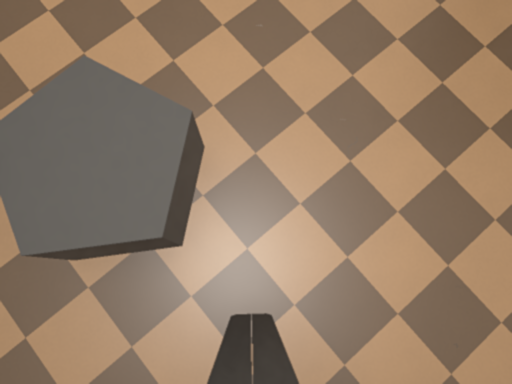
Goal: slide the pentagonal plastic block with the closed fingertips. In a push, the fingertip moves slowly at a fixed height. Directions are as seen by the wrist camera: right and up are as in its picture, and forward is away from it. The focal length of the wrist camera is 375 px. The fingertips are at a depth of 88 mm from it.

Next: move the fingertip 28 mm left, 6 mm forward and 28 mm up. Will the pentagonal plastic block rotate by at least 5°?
No.

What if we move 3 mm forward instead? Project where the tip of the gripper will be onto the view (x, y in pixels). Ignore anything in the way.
[251, 318]

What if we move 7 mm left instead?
[223, 322]
